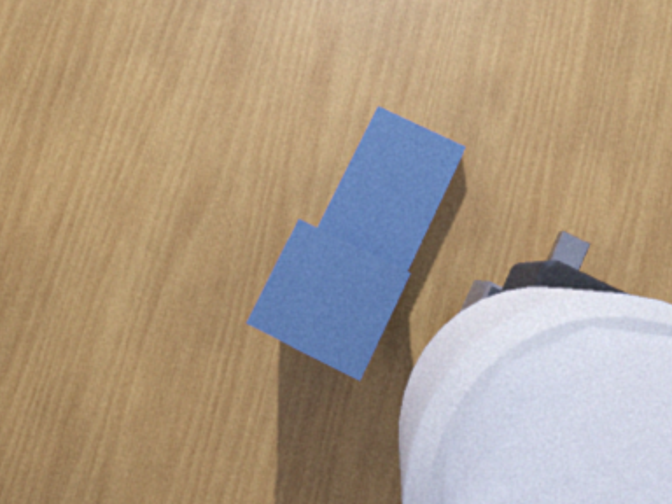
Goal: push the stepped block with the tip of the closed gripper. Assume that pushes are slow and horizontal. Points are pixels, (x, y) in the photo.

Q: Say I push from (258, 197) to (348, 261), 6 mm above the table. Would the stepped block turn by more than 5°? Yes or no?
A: No

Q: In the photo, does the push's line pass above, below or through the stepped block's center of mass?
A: Through it

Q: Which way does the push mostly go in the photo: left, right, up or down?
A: right
